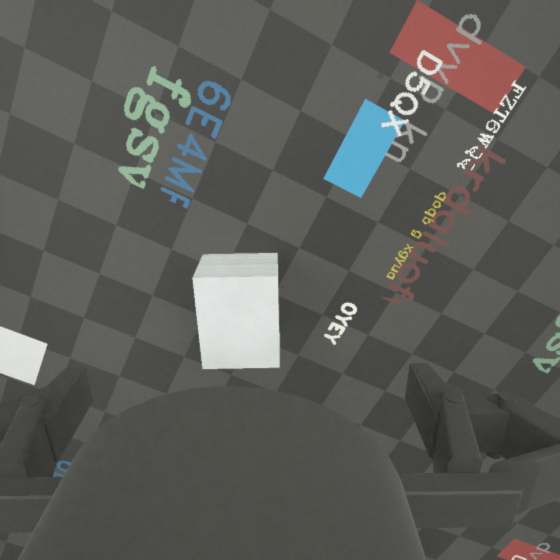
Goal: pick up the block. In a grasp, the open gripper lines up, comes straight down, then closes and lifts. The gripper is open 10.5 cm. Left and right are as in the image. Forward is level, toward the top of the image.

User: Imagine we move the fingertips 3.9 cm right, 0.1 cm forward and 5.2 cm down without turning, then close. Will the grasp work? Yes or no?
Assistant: No
